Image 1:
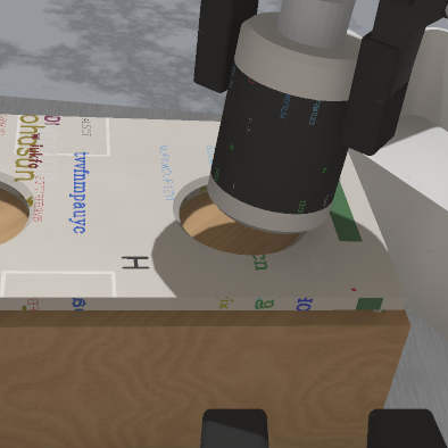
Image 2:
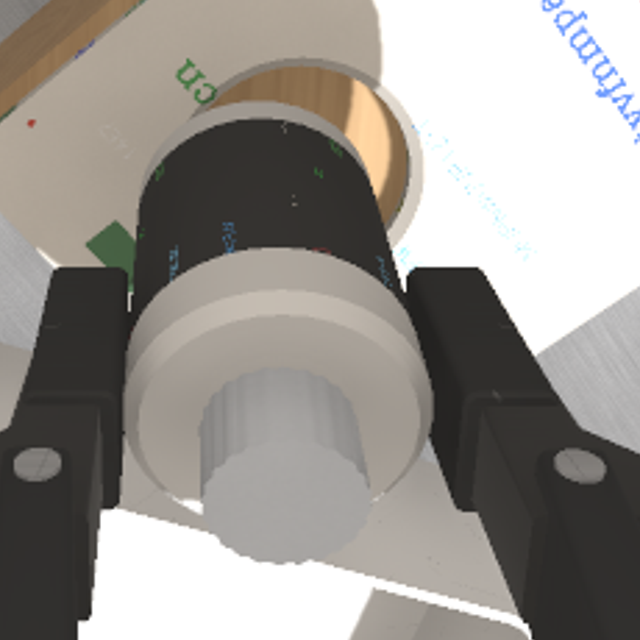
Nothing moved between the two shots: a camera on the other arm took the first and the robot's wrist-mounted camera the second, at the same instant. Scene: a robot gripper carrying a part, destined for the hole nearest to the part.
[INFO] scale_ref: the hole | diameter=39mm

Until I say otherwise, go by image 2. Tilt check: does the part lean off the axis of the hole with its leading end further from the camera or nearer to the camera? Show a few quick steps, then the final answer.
Leading end at [254, 198]
50 mm back along its center line: [275, 407]
If it were straight, that would be at [283, 360]
The difference has a component of 46.6 px further from the camera
At about 7.1 px/mm, that's 46.6 / 7.1 = 6.6 mm
Its tail end leans asin(6.6 / 50) = 8° that way, so its leading end points nearer to the camera
So: Nearer

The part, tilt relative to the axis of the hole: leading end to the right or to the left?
Right
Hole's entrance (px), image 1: [241, 211]
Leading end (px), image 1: [266, 204]
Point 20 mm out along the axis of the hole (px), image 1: [249, 157]
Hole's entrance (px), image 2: [297, 179]
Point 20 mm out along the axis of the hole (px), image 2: [312, 228]
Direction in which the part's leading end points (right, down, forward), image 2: [0.03, -0.45, 0.89]
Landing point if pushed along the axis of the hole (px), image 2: [251, 184]
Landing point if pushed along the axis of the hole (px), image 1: [264, 220]
